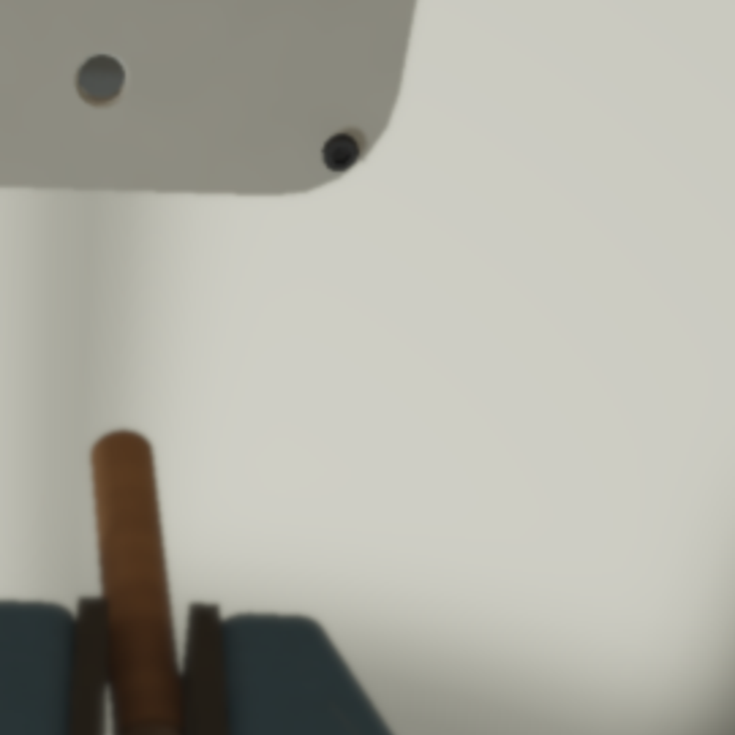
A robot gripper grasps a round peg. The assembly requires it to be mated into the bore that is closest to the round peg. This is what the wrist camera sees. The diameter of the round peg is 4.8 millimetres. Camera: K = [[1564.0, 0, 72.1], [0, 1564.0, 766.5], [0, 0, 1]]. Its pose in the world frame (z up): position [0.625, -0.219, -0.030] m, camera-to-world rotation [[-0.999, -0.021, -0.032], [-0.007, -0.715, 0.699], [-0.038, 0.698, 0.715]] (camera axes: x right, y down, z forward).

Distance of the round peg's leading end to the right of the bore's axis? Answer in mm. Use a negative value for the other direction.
0.1
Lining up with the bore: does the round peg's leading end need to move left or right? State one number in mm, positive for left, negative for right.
0.1
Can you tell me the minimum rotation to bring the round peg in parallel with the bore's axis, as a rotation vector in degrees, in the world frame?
[7, 0, 3]
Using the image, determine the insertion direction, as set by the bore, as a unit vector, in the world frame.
[0.00, 1.00, 0.00]
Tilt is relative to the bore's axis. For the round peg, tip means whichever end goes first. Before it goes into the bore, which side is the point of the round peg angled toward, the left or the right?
It's angled toward the left.
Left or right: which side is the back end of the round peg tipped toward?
Right
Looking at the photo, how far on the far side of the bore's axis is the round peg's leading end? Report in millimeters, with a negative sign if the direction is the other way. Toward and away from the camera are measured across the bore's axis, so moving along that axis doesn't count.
-0.9
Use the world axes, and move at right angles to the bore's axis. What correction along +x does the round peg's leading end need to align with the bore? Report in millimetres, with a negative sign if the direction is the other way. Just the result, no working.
0.0
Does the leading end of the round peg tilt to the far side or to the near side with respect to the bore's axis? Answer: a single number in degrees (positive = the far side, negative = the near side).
-7.1
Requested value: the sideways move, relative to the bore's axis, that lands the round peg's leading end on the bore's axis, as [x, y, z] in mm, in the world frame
[0.0, 0.0, 0.9]
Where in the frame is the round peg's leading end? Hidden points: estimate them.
x=121, y=450
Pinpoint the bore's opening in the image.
x=102, y=80
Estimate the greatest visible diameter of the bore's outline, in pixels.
48 px
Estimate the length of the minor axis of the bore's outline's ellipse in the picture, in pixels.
47 px
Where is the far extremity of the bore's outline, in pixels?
x=103, y=103
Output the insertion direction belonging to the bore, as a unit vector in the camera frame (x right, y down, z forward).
[-0.01, -0.72, 0.70]
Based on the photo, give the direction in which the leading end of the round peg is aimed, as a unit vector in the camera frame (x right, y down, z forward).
[-0.05, -0.79, 0.61]
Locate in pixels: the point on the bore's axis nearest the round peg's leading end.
x=120, y=460
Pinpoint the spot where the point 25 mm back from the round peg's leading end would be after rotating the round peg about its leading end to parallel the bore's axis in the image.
x=132, y=675
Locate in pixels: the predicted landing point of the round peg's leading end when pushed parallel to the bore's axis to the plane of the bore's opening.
x=103, y=71
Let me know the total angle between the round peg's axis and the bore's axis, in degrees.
7.4°
